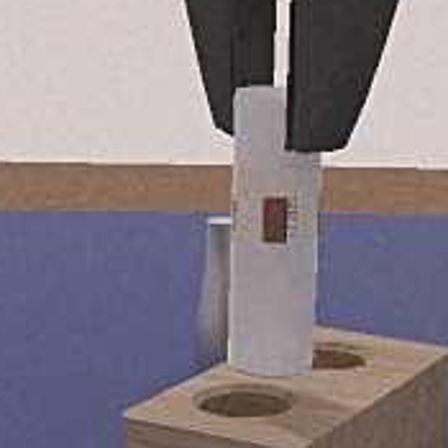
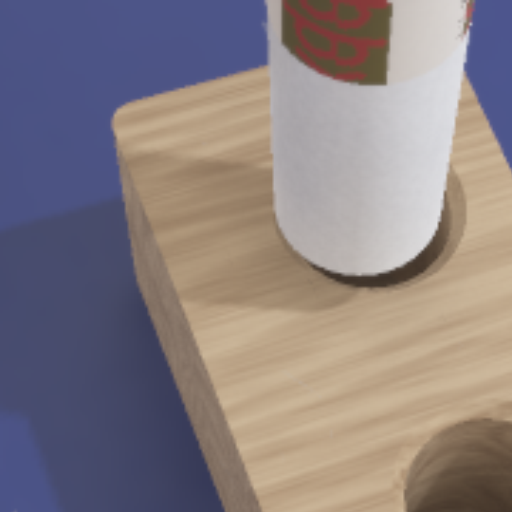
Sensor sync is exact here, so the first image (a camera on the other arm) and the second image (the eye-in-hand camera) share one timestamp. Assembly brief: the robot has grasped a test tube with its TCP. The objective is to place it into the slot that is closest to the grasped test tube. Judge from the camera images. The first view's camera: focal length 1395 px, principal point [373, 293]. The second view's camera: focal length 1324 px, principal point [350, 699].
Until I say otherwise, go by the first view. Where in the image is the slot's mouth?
[244, 399]

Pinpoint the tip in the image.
[270, 365]

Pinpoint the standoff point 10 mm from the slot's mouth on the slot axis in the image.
[245, 356]

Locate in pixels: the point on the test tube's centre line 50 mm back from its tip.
[278, 139]

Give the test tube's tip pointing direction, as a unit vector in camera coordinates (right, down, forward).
[-0.05, 0.96, 0.27]

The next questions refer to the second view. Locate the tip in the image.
[357, 207]

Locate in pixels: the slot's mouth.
[369, 205]

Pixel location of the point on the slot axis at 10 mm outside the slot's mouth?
[376, 149]

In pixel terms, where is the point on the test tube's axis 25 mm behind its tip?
[367, 40]

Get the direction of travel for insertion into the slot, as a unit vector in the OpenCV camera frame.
[-0.07, 0.27, 0.96]

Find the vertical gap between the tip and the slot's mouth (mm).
7 mm

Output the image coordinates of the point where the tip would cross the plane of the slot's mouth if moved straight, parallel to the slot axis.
[353, 246]

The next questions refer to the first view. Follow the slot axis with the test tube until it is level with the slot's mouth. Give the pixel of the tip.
[269, 396]

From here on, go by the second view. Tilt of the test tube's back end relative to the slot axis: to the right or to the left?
left

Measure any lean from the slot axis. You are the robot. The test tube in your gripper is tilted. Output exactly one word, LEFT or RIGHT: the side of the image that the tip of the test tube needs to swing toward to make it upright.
LEFT

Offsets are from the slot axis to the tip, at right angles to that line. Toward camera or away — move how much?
6 mm away from the camera.

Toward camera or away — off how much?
6 mm toward the camera.

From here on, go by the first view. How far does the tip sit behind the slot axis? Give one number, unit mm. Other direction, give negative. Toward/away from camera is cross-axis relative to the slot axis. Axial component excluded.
2

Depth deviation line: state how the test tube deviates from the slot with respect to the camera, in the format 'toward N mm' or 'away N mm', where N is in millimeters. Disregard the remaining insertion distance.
away 2 mm
